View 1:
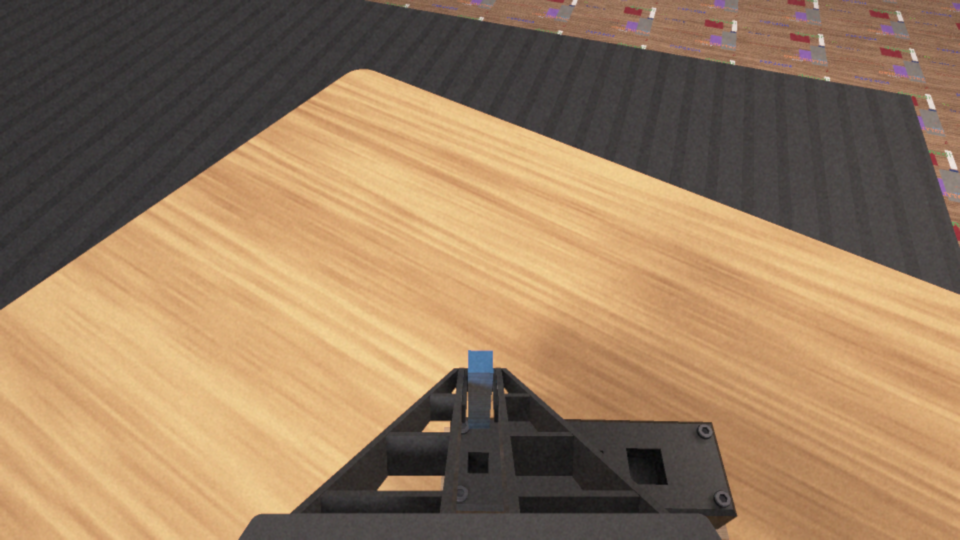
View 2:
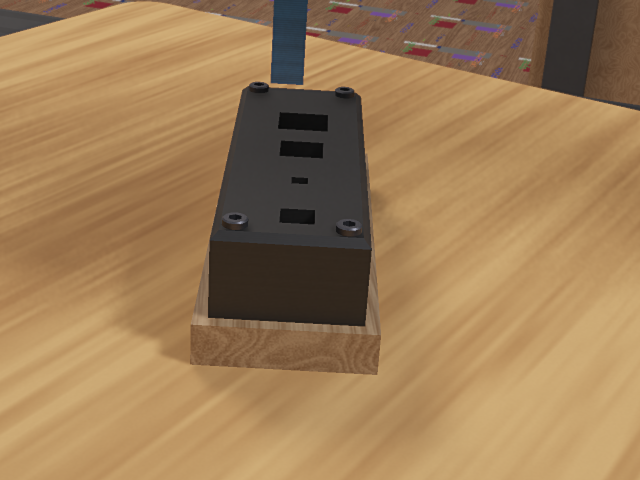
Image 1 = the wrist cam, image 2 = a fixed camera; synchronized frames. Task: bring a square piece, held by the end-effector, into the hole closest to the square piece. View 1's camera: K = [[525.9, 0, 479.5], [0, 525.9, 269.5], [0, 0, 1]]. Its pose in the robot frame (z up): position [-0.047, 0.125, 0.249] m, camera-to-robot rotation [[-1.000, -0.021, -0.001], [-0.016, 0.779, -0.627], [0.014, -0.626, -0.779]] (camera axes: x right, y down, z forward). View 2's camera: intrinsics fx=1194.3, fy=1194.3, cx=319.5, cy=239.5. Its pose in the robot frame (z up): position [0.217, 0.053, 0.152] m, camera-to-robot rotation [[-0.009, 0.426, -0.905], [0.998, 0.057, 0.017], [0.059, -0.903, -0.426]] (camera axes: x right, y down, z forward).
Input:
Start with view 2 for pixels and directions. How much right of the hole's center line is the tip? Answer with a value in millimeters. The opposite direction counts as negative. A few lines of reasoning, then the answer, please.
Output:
Tip at (287, 79), hole at (297, 216)
Gap along the axis ≈ 34.4 mm
Pushed straight in, it lands at (280, 215)
Its miss has a component of 17.0 px left
Scale that way ≈ 4.13 px/mm
Offset = 17.0 / 4.13 = 4.1 mm
=> -4.1
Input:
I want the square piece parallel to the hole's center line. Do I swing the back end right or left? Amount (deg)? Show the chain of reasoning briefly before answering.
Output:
Tip at (287, 79)
10 mm back along its center line: (289, 36)
If it were straight, that would be at (289, 36)
The difference has a component of 0.0 px left
At about 4.42 px/mm, that's 0.0 / 4.42 = 0.0 mm
Its back end leans asin(0.0 / 10) = 0° that way
=> 0°
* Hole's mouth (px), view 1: (478, 462)
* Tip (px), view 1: (478, 418)
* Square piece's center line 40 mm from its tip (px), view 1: (480, 364)
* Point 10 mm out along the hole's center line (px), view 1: (478, 453)
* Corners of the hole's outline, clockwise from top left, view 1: (467, 451), (488, 452), (488, 473), (467, 473)
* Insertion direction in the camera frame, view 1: [-0.01, 0.63, 0.78]
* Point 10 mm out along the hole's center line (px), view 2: (299, 178)
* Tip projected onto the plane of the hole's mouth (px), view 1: (477, 452)
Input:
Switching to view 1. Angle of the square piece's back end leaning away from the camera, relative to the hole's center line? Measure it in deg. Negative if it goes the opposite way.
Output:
0
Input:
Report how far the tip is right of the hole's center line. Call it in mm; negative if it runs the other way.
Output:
-0.3
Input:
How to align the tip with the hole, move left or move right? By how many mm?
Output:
Right, 0.3 mm
